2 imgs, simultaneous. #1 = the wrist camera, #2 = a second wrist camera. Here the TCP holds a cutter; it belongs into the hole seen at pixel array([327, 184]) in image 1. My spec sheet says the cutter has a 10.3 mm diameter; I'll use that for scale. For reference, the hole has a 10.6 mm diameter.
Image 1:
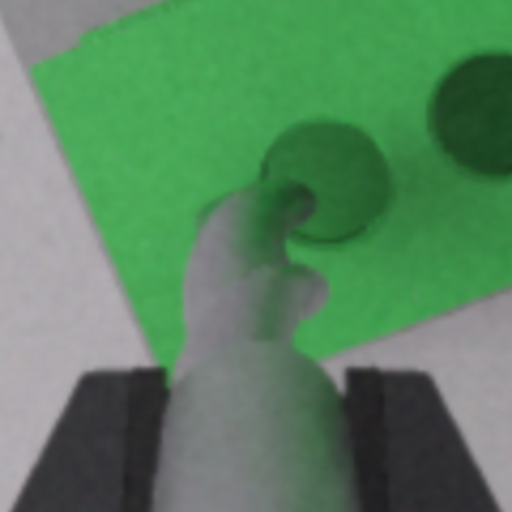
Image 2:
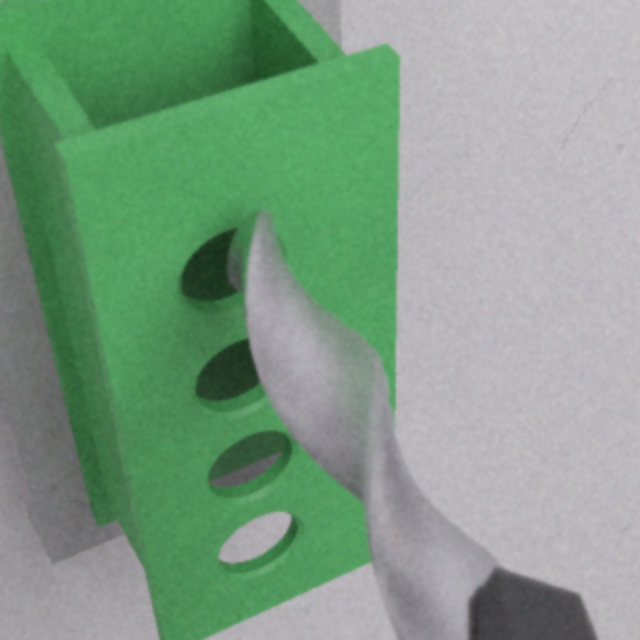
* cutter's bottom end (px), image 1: (256, 212)
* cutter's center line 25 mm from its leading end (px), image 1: (256, 296)
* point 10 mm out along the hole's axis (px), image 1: (321, 208)
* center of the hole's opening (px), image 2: (233, 274)
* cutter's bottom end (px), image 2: (251, 250)
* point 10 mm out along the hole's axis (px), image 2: (278, 338)
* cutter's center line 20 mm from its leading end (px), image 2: (338, 403)
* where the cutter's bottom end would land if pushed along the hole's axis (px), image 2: (234, 227)
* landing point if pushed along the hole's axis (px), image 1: (260, 203)

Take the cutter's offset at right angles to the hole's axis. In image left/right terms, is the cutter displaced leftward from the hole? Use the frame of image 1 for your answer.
Yes

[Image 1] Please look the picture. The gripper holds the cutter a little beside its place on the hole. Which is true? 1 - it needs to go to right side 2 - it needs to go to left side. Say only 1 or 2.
1

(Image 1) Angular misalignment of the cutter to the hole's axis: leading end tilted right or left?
left

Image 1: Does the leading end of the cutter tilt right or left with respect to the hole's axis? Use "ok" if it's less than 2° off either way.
left

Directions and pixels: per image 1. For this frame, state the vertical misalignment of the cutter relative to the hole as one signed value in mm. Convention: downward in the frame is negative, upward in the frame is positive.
-1.8 mm

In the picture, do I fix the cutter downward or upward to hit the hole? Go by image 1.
Fix it upward in the picture.

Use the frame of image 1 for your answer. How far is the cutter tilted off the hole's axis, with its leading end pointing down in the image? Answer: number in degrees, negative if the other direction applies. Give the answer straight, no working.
-2

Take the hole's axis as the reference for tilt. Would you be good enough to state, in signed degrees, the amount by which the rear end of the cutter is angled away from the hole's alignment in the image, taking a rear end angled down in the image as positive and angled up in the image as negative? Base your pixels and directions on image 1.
+2°

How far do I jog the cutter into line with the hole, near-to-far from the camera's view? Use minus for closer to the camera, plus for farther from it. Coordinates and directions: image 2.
+5.3 mm

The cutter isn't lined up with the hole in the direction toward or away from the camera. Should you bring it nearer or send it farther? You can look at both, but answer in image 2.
Farther
